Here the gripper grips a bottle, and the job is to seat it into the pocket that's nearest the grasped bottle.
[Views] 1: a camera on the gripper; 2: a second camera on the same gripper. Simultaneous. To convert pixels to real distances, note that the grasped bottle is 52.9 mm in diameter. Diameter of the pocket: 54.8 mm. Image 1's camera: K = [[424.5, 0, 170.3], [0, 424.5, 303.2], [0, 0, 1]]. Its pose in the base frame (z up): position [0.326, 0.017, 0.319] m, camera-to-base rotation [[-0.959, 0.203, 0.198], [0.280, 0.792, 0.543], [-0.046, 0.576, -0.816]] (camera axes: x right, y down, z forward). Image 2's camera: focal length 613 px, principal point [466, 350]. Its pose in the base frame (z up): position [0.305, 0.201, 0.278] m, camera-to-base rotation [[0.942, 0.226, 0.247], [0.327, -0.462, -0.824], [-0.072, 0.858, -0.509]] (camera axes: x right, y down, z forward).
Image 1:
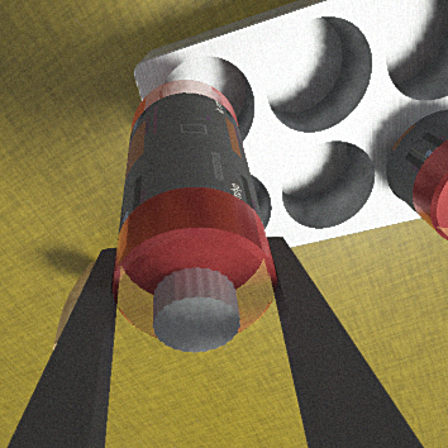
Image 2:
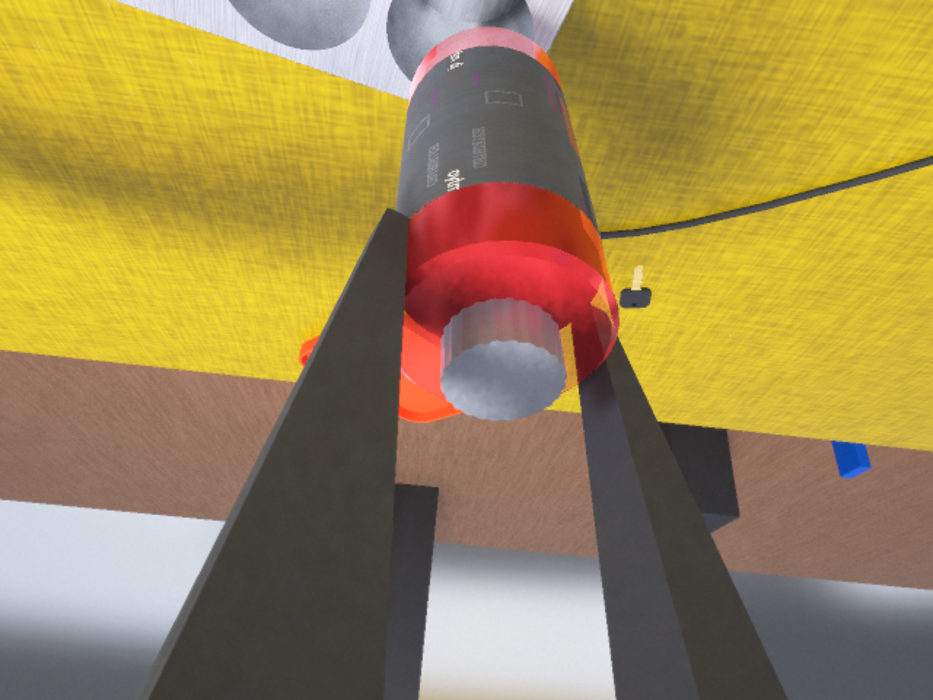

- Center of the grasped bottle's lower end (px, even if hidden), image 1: [184, 134]
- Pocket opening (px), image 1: [205, 112]
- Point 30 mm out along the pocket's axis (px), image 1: [206, 124]
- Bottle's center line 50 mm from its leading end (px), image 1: [187, 189]
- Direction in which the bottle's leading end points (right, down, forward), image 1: [-0.01, -0.74, 0.68]
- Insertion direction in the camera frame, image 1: [0.05, -0.58, 0.82]
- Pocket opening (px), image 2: [460, 38]
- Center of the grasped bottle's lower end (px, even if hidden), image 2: [485, 105]
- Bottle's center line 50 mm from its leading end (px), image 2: [490, 185]
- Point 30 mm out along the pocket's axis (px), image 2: [453, 90]
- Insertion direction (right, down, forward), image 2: [0.07, -0.86, 0.51]
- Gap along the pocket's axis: 32.7 mm
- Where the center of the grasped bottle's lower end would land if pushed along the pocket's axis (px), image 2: [490, 48]
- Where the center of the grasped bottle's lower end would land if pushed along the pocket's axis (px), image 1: [185, 119]
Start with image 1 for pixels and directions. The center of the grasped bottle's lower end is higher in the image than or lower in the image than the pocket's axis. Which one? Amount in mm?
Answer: Lower, 3.9 mm
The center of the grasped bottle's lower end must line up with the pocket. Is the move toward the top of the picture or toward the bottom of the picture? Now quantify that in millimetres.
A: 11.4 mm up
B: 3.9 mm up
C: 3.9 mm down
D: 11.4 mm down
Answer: B
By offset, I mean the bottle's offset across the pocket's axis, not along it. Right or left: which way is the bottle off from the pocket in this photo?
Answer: It's off to the left.
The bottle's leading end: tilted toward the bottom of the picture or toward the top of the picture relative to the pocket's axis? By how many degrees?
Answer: Up, 12°
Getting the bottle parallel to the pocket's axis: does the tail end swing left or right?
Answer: Left
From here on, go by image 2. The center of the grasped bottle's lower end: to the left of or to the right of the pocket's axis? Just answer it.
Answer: Right
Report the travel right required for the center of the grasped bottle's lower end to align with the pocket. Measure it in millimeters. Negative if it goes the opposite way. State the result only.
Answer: -11.5
